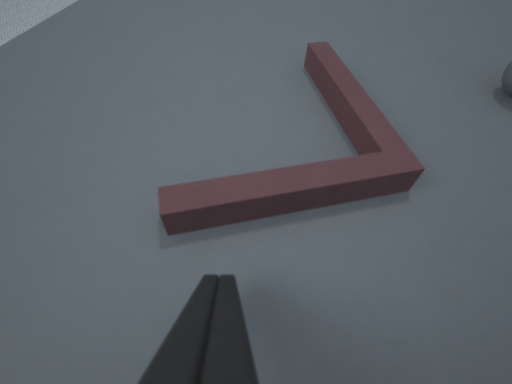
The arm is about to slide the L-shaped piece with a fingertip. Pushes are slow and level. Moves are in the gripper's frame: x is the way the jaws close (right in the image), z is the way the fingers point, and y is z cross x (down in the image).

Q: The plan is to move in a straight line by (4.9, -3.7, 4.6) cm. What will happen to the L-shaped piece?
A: It slides along with almost no turn.

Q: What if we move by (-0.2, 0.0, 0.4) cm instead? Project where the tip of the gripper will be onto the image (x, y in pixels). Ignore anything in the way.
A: (215, 285)

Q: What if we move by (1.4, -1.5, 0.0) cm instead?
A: (254, 258)

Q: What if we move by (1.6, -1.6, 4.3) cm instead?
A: (258, 217)
